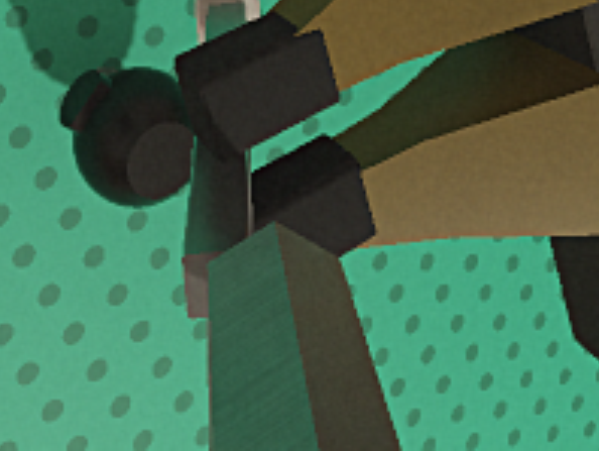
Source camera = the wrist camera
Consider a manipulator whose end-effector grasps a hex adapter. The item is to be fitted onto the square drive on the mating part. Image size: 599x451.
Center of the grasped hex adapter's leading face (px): [273, 299]
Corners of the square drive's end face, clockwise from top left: [181, 255], [248, 248], [254, 312], [187, 319]
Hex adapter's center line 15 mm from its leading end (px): [289, 395]
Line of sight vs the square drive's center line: 33.1°
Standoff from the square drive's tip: 2.5 mm
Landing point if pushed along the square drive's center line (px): [273, 282]
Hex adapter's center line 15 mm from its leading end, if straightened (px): [280, 423]

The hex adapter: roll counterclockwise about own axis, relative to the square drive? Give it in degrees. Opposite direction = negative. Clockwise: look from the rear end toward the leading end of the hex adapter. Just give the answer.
24.2

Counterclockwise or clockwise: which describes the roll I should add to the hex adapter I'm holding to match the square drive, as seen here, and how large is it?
Clockwise, 24.2°.

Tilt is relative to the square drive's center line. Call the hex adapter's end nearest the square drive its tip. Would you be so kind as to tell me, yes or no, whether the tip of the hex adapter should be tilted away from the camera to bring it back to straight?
No

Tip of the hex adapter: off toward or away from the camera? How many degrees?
Away, 8.3°

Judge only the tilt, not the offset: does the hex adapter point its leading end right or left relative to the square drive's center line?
Left
